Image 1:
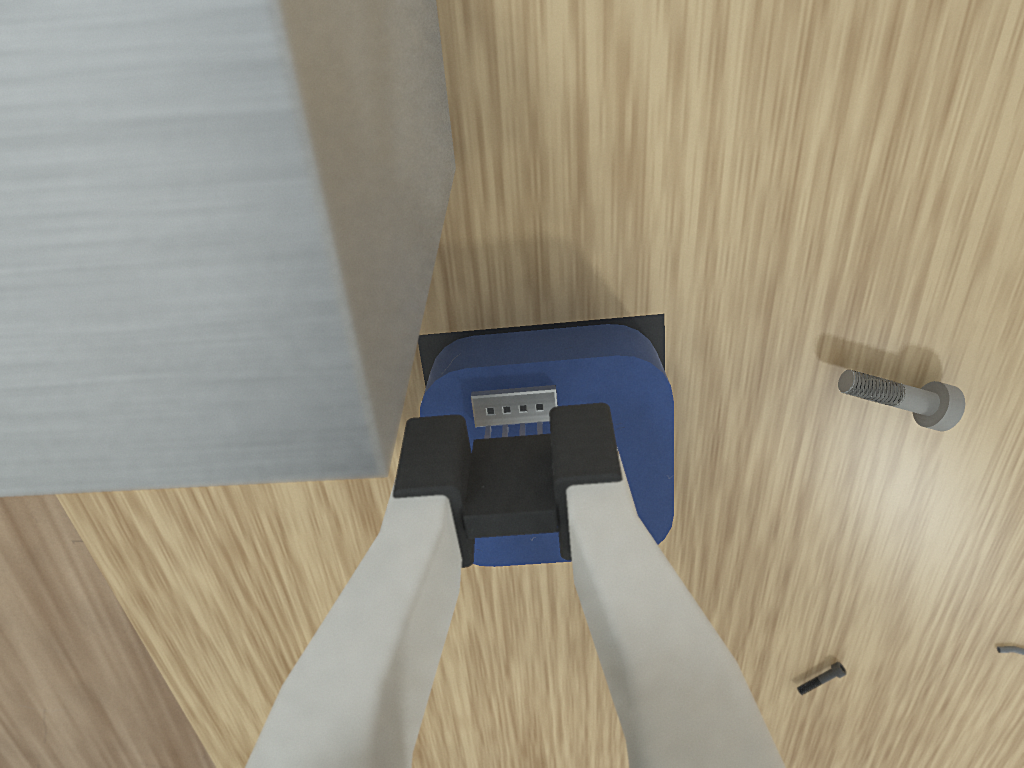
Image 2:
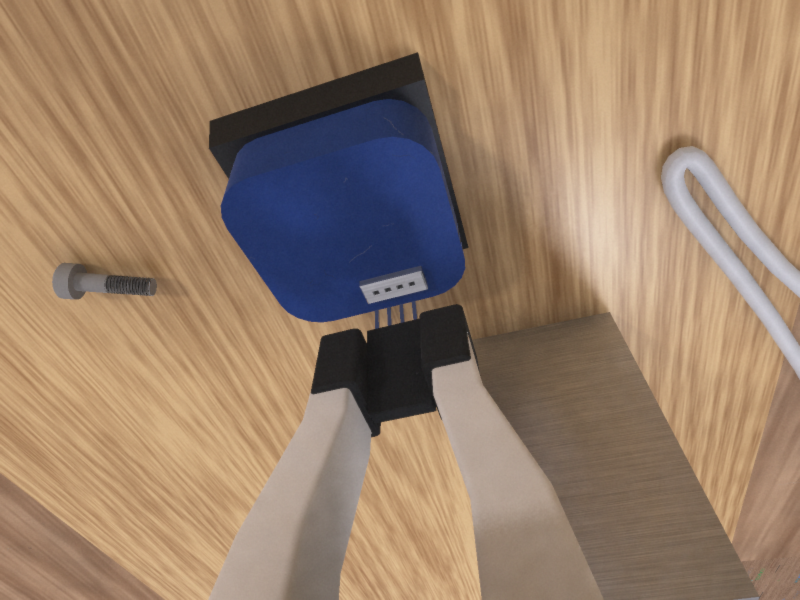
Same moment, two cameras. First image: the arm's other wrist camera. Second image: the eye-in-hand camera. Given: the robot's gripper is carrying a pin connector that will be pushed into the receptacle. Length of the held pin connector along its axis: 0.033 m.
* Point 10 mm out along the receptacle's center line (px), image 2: x=395, y=315
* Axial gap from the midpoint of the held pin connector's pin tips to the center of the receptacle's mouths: 7.0 mm
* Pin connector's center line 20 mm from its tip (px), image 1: x=512, y=480
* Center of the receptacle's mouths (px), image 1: x=514, y=409
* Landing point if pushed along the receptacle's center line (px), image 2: x=394, y=288
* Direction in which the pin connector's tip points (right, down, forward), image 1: [0.02, -0.43, 0.90]
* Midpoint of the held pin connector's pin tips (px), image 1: x=514, y=425
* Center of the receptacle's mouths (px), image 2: x=394, y=288
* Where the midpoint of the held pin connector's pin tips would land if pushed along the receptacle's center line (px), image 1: x=514, y=409

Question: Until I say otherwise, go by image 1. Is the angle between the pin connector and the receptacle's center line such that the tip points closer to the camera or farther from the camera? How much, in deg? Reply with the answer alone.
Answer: 0°
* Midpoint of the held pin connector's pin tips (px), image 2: x=395, y=306
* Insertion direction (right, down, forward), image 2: [-0.05, -0.73, 0.69]
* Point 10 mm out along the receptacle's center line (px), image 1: x=514, y=432
